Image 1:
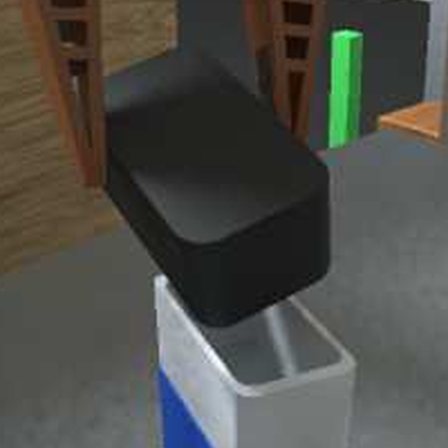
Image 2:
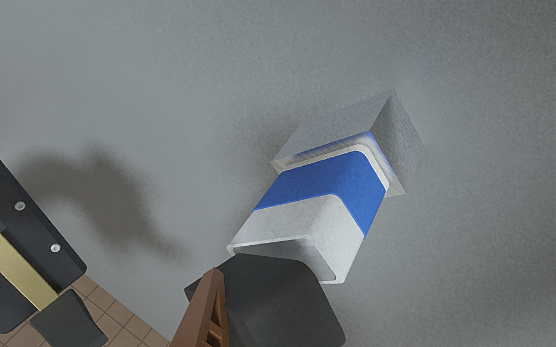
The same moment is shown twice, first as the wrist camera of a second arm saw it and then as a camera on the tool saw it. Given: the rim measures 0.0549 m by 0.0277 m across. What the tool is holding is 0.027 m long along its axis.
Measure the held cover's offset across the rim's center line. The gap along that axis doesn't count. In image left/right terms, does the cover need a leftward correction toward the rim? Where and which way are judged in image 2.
Yes

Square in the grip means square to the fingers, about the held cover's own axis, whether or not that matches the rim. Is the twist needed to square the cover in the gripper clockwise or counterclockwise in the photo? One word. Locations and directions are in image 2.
clockwise

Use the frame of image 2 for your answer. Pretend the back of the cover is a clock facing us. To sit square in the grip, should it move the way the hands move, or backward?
It should move the way the hands move, 11°.

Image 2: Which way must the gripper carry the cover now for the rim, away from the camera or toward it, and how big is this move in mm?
Away from the camera, 14.0 mm.

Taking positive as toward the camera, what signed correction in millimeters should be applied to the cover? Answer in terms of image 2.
-14.0 mm

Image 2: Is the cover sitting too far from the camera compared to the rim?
No

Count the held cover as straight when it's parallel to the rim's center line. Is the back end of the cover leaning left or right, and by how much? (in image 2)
Left, 21°

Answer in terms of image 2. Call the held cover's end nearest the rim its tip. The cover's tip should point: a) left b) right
a

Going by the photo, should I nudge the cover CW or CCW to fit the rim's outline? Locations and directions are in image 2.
Nudge it 5° CW.

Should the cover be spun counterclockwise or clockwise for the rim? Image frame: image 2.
Clockwise
